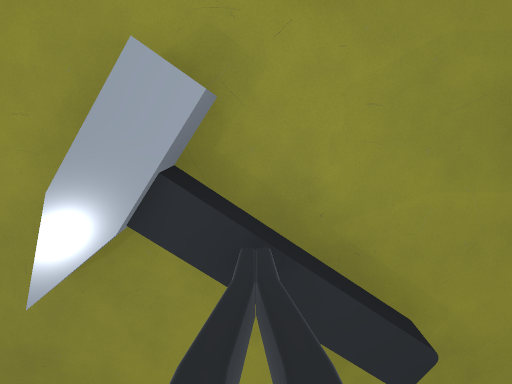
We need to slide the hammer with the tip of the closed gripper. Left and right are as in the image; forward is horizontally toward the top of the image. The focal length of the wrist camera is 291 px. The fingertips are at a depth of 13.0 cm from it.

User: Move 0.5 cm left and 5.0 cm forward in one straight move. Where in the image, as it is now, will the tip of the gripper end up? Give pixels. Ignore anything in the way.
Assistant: [243, 151]

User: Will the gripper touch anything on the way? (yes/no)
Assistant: no

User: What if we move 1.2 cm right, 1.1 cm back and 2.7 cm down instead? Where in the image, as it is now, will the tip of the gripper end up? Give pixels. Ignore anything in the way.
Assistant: [277, 259]

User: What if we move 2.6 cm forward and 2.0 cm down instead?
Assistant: [255, 197]

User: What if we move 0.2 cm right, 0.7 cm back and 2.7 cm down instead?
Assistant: [259, 254]
